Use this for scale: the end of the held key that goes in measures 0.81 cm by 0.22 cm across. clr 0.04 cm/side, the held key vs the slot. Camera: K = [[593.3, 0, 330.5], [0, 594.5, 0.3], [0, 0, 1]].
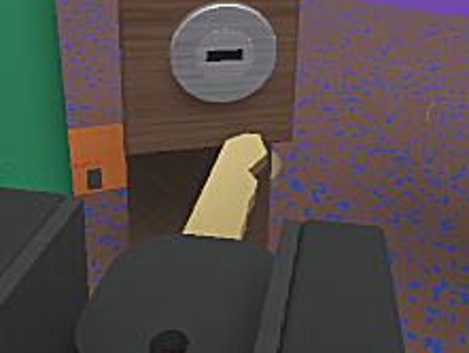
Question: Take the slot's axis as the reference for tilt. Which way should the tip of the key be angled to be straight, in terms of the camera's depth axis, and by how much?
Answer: Toward the camera, 7°

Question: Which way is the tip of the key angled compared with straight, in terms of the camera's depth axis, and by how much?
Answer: Away from the camera, 7°

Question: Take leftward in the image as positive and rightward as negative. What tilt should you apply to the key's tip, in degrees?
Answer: 19°

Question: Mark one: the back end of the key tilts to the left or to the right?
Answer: left

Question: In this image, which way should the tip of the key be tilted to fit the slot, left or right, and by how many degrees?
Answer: Left, 19 degrees

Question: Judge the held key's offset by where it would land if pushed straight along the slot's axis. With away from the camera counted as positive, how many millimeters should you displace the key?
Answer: 1.8 mm

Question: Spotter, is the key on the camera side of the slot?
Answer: Yes

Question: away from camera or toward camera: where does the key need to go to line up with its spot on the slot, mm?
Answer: away from camera, 1.8 mm
